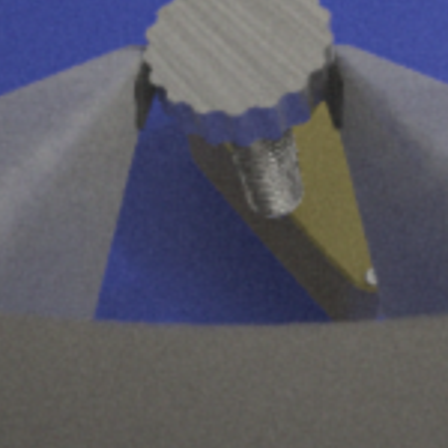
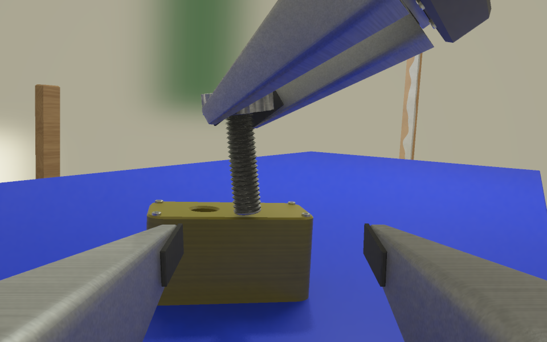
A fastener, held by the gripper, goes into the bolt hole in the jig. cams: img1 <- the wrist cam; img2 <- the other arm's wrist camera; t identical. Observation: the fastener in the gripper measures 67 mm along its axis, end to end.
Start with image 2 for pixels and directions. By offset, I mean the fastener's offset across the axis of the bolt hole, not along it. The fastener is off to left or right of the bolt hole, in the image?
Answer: Right

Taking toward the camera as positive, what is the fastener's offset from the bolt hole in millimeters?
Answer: 21 mm

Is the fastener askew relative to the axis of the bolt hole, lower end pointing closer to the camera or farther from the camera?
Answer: farther

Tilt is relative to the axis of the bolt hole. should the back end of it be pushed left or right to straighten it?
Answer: right

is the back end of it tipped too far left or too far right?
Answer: left
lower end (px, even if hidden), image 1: [275, 193]
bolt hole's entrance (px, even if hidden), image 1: [286, 100]
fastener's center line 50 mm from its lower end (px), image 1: [248, 85]
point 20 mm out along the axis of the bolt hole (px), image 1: [287, 62]
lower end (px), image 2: [247, 211]
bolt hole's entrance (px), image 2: [204, 208]
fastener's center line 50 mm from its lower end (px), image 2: [239, 122]
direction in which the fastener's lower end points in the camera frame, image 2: [0.08, 0.98, 0.18]
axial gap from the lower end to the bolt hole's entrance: 3 mm
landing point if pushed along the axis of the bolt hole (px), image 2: [247, 217]
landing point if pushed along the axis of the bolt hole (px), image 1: [275, 198]
